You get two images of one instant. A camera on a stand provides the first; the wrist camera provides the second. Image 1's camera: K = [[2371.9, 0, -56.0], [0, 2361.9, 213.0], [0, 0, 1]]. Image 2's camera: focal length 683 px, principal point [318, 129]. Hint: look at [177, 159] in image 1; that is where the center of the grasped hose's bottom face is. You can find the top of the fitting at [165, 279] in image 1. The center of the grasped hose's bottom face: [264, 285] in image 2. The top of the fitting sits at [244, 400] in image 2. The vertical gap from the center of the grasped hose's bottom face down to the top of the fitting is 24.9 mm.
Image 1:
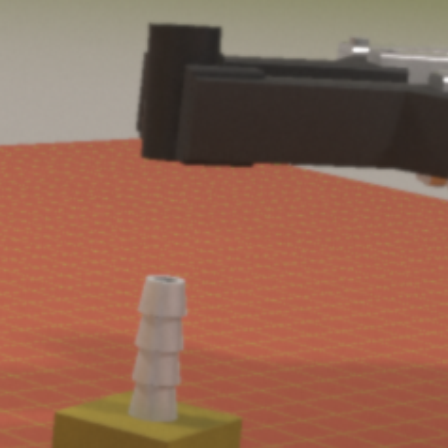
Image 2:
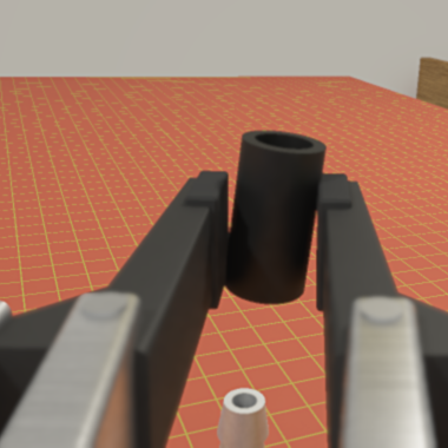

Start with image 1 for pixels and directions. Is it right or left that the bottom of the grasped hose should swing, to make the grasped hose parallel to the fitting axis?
left

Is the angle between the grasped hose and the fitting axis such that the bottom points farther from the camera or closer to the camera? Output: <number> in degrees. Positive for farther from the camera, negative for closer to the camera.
-4

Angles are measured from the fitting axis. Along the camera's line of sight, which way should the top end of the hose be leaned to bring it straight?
Toward the camera

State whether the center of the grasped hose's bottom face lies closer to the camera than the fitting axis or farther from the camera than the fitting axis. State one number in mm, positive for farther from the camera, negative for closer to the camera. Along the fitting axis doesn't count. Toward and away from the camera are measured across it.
2.9

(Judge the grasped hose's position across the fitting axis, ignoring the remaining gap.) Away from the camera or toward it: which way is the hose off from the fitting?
away
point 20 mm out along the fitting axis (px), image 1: [174, 185]
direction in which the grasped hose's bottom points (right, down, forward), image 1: [-0.05, 0.99, 0.10]
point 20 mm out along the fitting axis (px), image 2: [249, 306]
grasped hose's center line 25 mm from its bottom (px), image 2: [282, 156]
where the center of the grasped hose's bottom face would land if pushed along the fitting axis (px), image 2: [257, 404]
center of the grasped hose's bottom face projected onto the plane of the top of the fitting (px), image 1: [166, 276]

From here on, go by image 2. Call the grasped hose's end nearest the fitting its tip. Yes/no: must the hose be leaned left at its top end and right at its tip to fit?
yes
